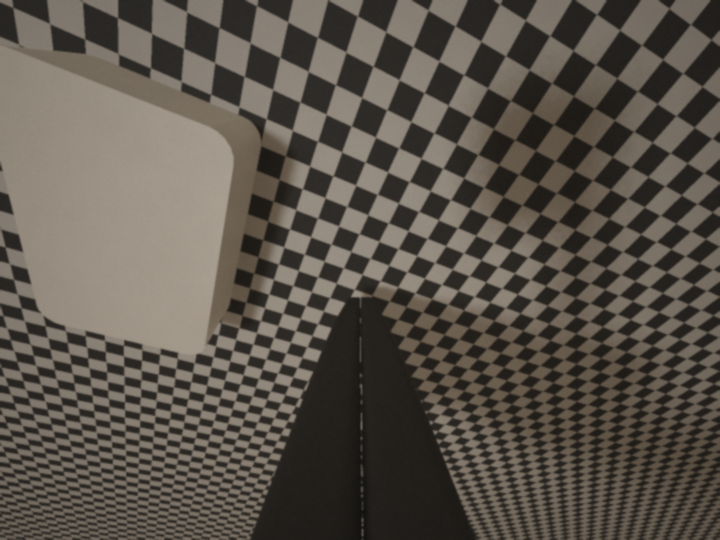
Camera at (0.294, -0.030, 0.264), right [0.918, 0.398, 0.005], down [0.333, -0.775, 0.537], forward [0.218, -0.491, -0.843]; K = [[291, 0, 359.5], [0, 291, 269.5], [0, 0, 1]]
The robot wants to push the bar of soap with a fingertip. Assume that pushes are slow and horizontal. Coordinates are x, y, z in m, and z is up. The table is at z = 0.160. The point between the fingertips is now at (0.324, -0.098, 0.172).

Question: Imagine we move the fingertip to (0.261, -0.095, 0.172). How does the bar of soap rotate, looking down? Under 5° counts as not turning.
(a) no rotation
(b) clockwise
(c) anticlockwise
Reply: a

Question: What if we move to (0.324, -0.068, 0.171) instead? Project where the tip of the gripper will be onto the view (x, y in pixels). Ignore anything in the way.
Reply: (393, 242)

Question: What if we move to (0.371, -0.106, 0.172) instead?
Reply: (448, 348)
